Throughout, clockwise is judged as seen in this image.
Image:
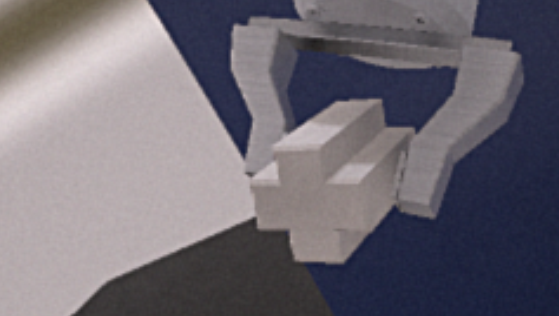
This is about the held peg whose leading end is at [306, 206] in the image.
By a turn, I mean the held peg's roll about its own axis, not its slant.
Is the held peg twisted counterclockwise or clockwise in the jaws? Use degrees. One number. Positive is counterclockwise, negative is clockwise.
10.6
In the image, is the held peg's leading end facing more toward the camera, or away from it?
toward
